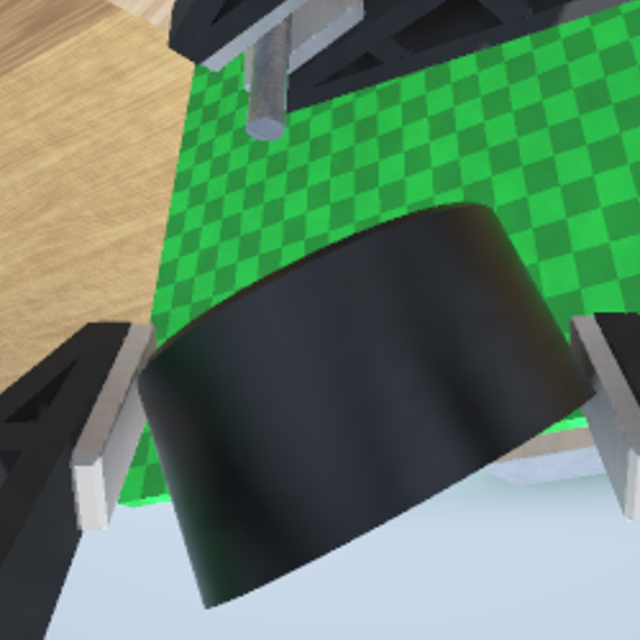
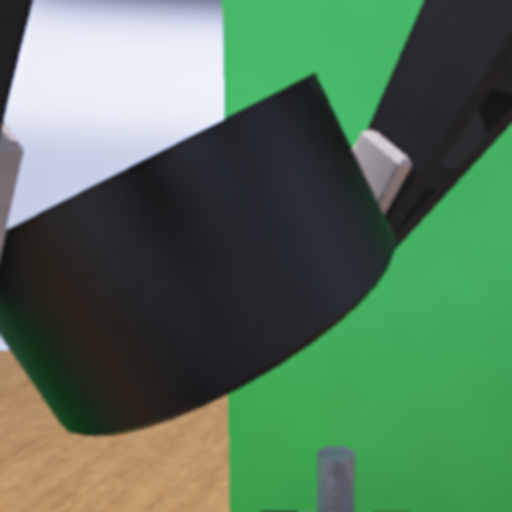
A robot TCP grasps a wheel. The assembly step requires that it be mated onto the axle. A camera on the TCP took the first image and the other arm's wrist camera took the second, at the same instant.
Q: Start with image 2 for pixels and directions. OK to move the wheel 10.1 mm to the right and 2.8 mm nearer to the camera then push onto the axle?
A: Not yet. Swing the wheel's back end 27° to the right and 8° further from the camera, pivoting on its leading end. Then make that move, and guide it straight on.
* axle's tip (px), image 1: [265, 129]
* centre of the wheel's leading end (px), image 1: [323, 293]
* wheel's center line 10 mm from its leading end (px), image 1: [368, 398]
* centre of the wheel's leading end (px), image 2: [233, 322]
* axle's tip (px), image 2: [336, 453]
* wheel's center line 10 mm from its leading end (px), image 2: [183, 235]
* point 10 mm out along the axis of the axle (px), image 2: [336, 354]
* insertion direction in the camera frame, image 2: [0.00, 0.99, 0.12]
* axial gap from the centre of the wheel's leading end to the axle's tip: 12.7 mm
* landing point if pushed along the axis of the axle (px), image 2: [235, 444]
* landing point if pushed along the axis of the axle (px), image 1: [325, 178]
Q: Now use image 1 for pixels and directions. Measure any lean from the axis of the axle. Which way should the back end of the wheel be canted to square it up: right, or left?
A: It should be canted left.
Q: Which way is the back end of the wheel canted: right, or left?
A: It's canted right.
